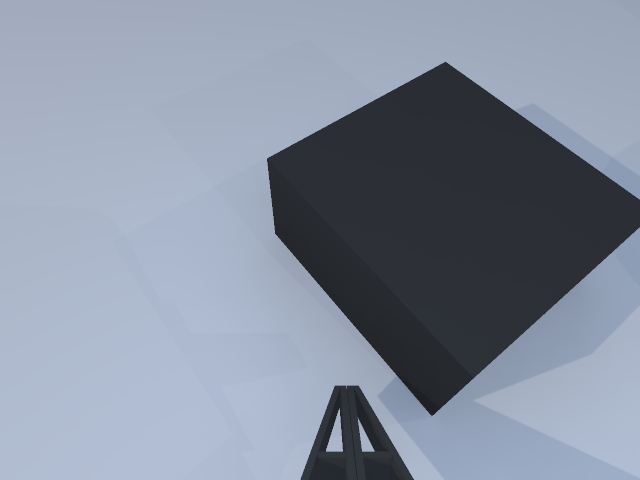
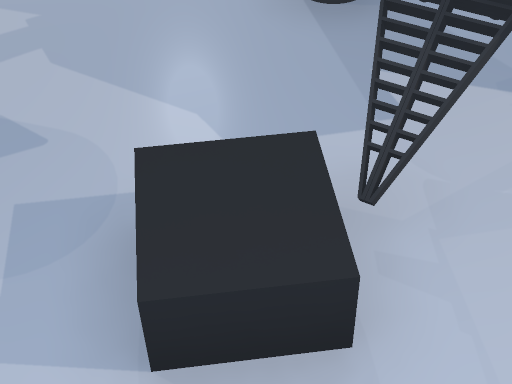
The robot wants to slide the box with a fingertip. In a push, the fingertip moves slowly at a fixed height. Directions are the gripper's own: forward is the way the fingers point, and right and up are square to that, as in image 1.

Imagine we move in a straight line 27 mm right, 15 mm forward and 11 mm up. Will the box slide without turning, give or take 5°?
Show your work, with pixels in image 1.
The push goes from (346, 395) to (436, 328).
In image 1, it goes mostly right.
The center of mass is at (439, 224). Projected to the push's height, it's at (434, 235).
The push's line passes below the center of mass.
Pushing right, below the center of mass, turns it counterclockwise.
Answer: No

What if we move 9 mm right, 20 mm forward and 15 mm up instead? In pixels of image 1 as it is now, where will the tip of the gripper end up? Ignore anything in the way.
(372, 308)

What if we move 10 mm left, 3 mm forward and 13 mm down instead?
(307, 423)
